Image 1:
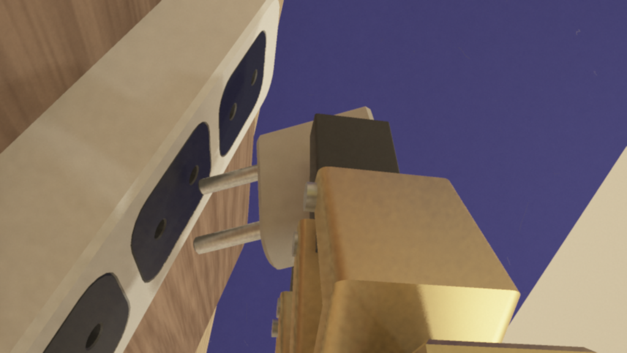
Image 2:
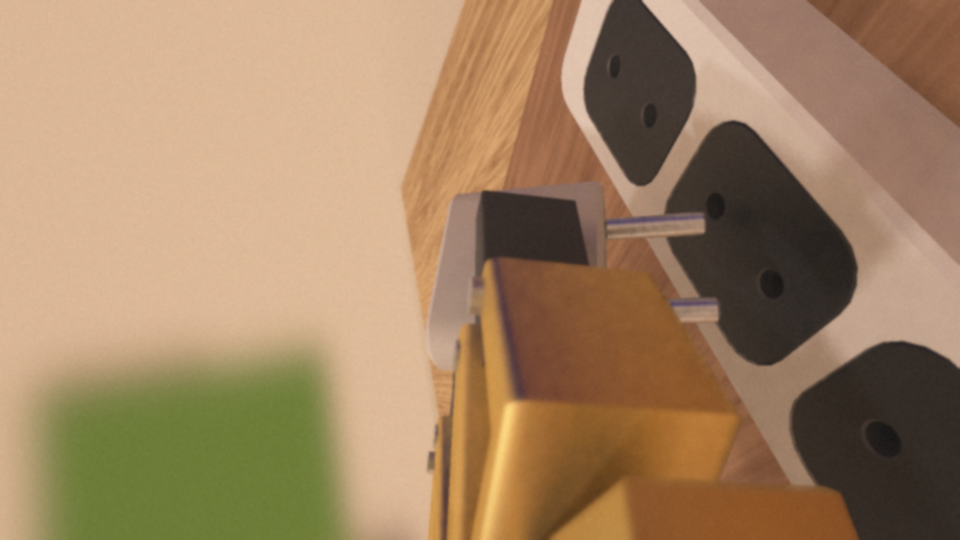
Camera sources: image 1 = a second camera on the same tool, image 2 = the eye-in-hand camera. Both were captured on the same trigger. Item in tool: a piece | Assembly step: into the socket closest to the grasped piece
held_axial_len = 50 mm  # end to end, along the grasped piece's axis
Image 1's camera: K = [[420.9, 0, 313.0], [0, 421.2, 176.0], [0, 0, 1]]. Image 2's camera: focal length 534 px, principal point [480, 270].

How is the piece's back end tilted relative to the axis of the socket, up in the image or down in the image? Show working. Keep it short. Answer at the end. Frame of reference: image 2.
Tip at [712, 263]
50 mm back along its center line: [449, 276]
If it were straight, that would be at [442, 304]
The difference has a component of 28.5 px up in the image
At about 5.59 px/mm, that's 28.5 / 5.59 = 5.1 mm
Its back end leans asin(5.1 / 50) = 6° that way, so its tip points down in the image
=> Up

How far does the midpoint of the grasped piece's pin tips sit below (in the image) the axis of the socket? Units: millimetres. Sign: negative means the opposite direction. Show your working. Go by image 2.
Tip at [712, 263], socket at [740, 243]
Gap along the axis ≈ 7.3 mm
Pushed straight in, it lands at [744, 258]
Its miss has a component of 15.9 px down in the image
Scale that way ≈ 5.43 px/mm
Offset = 15.9 / 5.43 = 2.9 mm
=> +2.9

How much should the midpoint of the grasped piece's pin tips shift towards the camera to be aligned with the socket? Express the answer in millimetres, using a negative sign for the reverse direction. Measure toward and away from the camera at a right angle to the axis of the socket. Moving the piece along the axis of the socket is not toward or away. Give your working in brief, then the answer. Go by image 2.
Image 2: tip at [712, 263], socket at [740, 243]
Image 1: tip at [198, 215], socket at [178, 201]
Let g be the gap along the axis, d the offset away from image 2's camera, and s the offset downward in image 2
s ≈ 2.9 mm
In image 2 it looks 5.0 mm out along the axis: 0.73 g + 0.68 d - 0.01 s = 5.0
In image 1 it looks 6.1 mm out along the axis: 0.95 g - 0.15 d - 0.28 s = 6.1
Solving: g = 7.2 mm, d = -0.4 mm
=> -0.4

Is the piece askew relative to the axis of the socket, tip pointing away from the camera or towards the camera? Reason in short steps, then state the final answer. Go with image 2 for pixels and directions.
If it were straight, the piece would be seen about 50° from end-on
It's seen about 82° from end-on
Its back end leans 82 - 50 = 32° away from the camera, so its tip points towards the camera
=> Towards
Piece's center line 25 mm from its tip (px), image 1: [289, 191]
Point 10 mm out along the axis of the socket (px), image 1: [212, 212]
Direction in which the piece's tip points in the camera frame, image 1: [-0.96, 0.25, 0.12]
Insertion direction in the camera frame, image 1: [-0.95, -0.31, 0.05]
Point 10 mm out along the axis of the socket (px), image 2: [695, 249]
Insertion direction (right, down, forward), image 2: [0.95, -0.13, 0.29]
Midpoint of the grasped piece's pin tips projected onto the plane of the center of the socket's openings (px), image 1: [172, 206]
